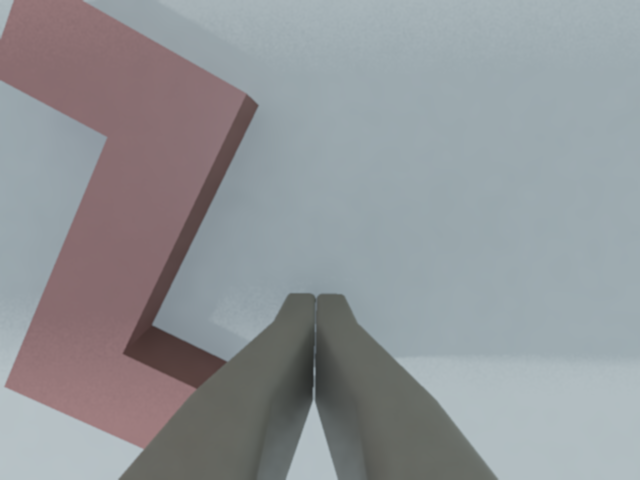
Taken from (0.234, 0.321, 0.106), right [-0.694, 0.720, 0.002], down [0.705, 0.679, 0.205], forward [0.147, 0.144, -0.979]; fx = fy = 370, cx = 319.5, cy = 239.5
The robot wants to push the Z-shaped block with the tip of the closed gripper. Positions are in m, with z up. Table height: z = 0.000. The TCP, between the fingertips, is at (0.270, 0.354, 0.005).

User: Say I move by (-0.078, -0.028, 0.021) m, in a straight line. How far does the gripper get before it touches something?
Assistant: All the way

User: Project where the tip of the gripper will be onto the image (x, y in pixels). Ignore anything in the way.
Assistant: (487, 22)

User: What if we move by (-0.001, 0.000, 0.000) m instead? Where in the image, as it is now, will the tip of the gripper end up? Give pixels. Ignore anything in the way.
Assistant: (316, 330)
